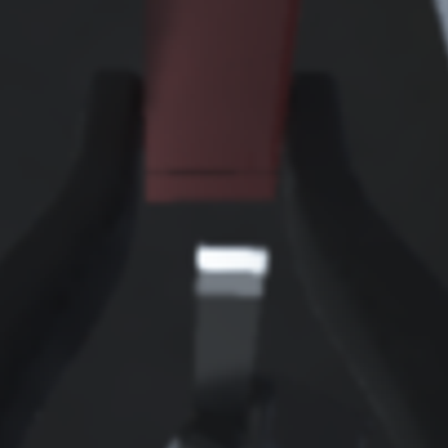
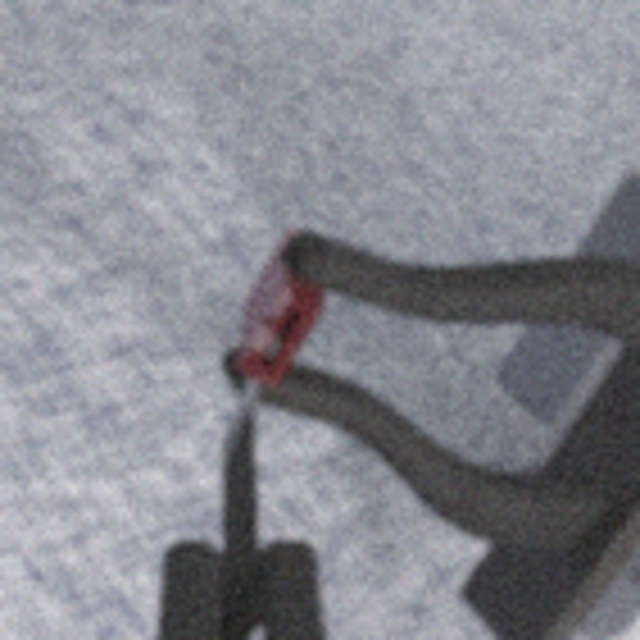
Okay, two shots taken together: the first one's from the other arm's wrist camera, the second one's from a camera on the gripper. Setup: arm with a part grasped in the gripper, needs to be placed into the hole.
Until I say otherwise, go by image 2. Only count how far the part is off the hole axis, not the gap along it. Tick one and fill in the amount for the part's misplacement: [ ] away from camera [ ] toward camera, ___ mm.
Away from camera, 2 mm
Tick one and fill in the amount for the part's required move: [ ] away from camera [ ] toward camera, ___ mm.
Toward camera, 2 mm
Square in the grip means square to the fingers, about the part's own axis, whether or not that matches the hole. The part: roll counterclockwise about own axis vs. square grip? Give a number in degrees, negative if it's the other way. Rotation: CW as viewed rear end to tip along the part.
-27
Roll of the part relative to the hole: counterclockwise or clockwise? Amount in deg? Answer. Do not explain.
Counterclockwise, 4°
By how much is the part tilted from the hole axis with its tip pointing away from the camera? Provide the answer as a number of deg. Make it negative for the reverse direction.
-1
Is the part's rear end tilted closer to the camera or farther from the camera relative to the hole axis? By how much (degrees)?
Farther, 1°
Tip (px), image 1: [232, 248]
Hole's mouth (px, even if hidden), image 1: [209, 174]
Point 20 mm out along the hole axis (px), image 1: [203, 266]
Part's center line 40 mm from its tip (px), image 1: [220, 400]
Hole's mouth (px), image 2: [279, 340]
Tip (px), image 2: [239, 407]
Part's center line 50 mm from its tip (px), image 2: [240, 611]
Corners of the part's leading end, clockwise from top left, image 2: [250, 378], [255, 380], [227, 435], [222, 433]
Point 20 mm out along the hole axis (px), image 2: [277, 390]
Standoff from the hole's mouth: 22 mm
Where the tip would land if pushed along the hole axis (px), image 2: [245, 350]
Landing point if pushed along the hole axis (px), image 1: [242, 146]
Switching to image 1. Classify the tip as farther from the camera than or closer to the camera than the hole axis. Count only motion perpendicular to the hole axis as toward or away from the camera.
Farther
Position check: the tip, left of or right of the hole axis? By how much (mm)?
Right, 3 mm
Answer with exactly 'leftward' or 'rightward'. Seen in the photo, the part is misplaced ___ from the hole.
rightward
